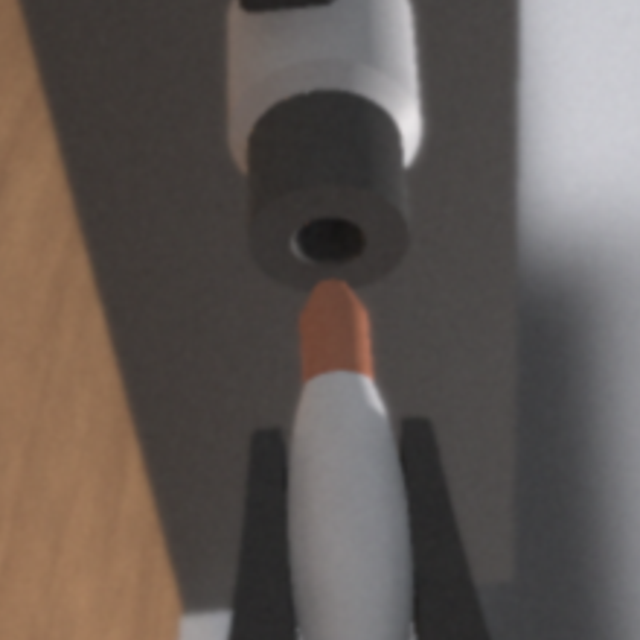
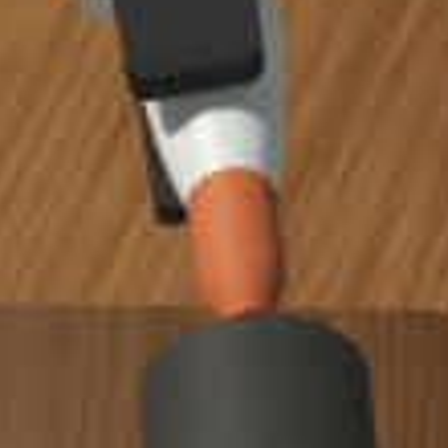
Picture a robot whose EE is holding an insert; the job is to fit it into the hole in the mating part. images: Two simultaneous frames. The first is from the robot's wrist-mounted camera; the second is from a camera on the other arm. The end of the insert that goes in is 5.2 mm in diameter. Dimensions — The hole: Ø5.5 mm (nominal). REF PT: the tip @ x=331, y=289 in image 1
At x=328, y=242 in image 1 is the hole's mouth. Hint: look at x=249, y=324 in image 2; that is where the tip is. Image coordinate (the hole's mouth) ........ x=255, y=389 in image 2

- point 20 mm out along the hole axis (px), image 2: x=233, y=107
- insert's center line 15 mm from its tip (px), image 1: x=344, y=466
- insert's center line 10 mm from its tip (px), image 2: x=228, y=181
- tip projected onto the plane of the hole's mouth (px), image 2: x=254, y=389
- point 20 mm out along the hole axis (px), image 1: x=338, y=469

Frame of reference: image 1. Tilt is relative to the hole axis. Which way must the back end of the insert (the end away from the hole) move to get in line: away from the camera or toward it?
Toward it
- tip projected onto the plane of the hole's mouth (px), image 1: x=329, y=243

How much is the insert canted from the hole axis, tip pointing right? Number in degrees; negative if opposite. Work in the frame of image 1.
-2

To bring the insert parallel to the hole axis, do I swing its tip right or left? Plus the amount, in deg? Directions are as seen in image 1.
2° right
